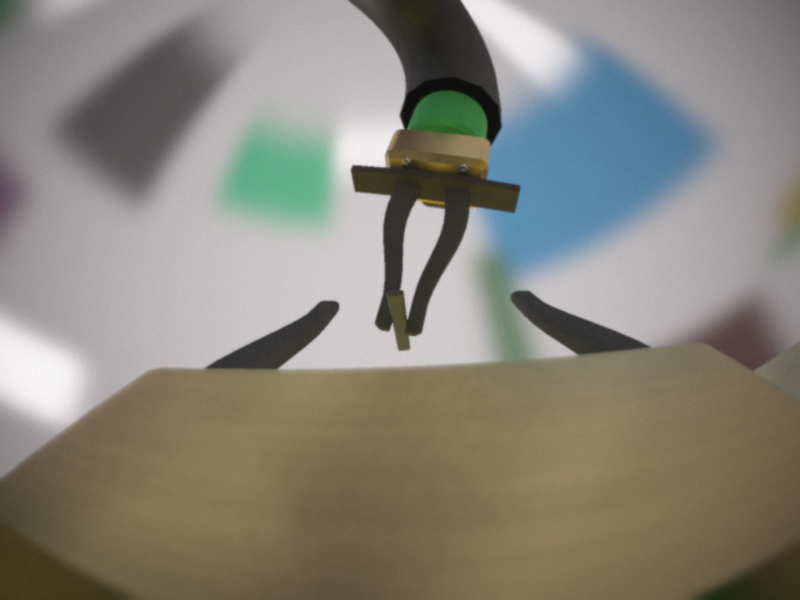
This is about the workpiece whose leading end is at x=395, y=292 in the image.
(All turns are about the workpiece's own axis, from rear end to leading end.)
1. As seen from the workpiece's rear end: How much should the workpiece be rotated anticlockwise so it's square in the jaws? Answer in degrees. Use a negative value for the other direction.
18
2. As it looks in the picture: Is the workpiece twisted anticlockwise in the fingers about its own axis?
Yes
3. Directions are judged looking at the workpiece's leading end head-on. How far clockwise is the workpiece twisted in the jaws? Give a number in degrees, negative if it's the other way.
-18
